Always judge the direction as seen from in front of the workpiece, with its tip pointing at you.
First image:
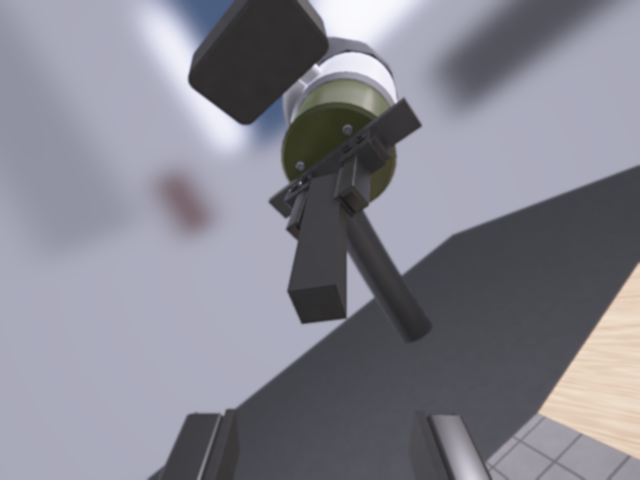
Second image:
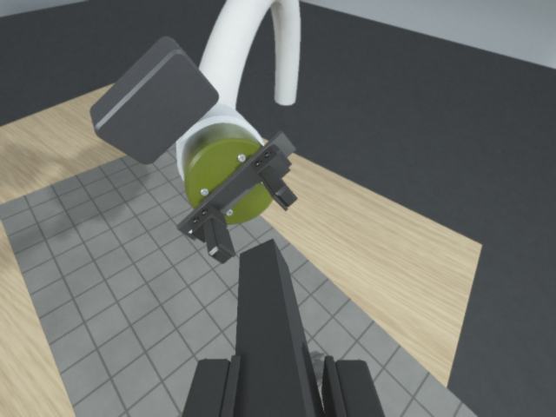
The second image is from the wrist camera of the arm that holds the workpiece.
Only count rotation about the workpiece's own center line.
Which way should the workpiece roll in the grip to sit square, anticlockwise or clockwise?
Anticlockwise
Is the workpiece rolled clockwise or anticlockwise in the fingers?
Clockwise
